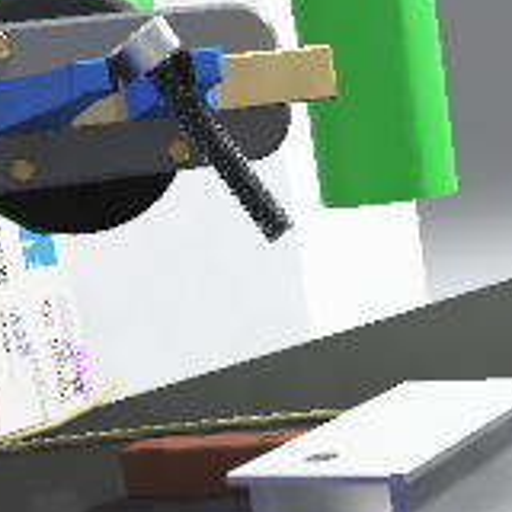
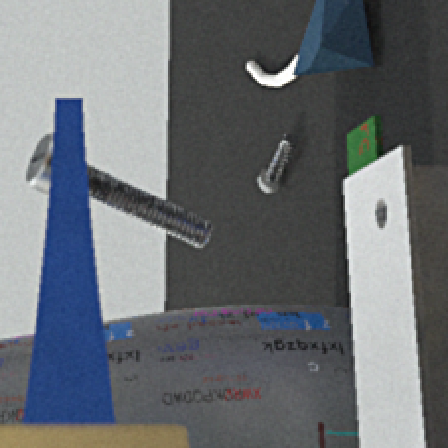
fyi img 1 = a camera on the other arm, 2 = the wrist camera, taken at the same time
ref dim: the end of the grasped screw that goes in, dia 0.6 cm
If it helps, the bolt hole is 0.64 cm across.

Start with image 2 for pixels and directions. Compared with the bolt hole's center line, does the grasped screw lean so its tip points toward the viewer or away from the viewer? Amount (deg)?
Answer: away, 22 degrees

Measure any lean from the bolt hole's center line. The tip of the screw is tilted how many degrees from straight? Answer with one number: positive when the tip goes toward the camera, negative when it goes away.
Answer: -22°

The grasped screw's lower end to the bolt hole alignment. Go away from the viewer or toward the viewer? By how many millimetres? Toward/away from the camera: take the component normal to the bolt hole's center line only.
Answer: away, 5.5 mm

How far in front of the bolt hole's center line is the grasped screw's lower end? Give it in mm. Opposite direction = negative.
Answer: 5.5

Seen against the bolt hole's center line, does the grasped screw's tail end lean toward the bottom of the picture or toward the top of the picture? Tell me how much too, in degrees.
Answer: up, 21 degrees

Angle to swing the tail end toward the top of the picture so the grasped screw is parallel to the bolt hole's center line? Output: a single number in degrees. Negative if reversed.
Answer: -21
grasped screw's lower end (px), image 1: [281, 233]
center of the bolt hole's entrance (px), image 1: [321, 457]
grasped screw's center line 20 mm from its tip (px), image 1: [206, 134]
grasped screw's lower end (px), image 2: [204, 234]
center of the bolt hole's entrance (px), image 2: [381, 213]
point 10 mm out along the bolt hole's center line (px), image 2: [333, 212]
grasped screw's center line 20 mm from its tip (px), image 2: [122, 196]
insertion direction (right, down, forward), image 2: [1.00, 0.02, -0.03]
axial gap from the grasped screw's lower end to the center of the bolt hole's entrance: 37.8 mm
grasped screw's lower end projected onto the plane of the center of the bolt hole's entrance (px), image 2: [391, 238]
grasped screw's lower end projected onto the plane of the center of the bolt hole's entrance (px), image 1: [313, 449]

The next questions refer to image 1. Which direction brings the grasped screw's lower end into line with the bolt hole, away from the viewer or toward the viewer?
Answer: toward

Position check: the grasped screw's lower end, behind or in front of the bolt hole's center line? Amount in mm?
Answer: behind, 7.4 mm

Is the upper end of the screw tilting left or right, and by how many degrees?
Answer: Left, 30 degrees
